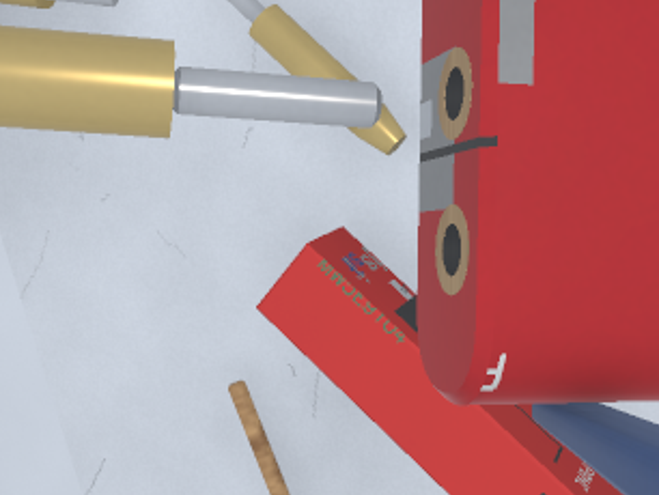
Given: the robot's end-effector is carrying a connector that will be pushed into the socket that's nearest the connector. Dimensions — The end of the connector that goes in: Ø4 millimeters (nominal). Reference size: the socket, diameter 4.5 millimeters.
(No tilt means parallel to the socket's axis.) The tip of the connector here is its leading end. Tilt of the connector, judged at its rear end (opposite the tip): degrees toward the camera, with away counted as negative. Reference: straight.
-2°
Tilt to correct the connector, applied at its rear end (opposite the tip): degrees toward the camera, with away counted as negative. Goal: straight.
2°
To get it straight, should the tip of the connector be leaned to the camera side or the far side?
Lean it 2° to the far side.
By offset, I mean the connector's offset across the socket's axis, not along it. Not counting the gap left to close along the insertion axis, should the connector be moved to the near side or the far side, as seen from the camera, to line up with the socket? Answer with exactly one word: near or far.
near
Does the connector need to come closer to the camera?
Yes.
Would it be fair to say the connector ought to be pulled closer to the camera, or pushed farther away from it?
pulled
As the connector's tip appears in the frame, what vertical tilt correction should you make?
Tip tilted up
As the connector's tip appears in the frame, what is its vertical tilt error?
Tip tilted down
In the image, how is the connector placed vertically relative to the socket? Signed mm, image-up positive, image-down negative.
-1 mm
